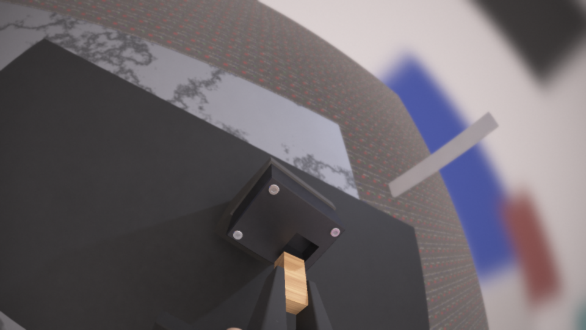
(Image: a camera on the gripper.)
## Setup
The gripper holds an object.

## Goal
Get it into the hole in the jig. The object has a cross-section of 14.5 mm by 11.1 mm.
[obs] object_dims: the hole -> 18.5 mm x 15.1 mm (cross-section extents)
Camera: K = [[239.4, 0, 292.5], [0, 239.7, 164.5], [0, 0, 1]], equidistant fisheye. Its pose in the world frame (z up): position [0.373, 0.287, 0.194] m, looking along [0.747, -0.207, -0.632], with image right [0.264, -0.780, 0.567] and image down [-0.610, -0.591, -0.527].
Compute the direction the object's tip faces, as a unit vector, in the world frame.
[0.91, 0.05, -0.42]

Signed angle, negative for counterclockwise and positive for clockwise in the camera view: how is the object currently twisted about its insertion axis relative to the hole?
-5.4°

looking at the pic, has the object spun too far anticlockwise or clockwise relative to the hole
anticlockwise

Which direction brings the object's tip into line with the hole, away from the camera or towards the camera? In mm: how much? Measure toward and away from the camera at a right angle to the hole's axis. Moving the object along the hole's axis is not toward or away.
towards, 5.1 mm

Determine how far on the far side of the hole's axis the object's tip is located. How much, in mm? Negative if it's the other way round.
5.1

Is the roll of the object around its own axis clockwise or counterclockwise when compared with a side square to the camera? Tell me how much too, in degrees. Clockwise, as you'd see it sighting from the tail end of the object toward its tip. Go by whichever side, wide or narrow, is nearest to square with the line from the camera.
clockwise, 34.4°

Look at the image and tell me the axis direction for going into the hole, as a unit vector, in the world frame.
[0.83, 0.00, -0.56]

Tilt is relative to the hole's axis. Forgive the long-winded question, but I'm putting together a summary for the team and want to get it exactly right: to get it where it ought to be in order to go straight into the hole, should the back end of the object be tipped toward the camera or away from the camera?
Toward

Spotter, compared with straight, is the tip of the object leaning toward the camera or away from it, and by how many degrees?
Toward the camera, 7.9°

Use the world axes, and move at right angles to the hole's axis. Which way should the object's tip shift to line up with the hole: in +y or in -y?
-y

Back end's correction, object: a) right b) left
a

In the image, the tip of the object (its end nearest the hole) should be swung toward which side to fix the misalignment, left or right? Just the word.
left

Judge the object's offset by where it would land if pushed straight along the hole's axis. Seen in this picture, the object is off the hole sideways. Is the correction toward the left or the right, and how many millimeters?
Toward the right, 8.5 mm

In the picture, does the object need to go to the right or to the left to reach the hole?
It needs to go to the right.

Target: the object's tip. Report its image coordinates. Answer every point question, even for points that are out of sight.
(289, 261)

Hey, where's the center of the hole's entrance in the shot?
(300, 248)

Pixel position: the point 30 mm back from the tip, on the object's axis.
(290, 298)

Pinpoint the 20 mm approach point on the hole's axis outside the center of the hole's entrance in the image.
(305, 266)

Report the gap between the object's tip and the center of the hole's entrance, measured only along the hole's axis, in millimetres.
4.3 mm

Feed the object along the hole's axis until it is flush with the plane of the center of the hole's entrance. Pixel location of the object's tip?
(288, 257)

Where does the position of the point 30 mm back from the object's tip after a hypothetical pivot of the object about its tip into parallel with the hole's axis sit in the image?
(293, 293)
